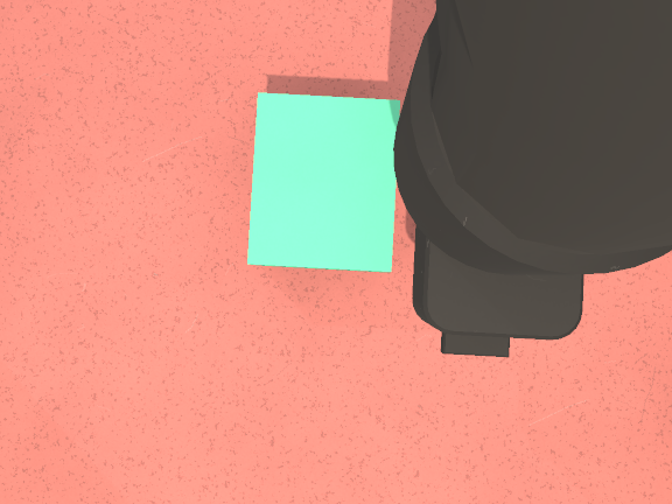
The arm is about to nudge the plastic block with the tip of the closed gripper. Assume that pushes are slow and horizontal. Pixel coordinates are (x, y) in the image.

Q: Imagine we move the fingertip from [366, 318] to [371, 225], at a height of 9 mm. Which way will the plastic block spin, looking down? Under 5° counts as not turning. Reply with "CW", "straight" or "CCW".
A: CCW
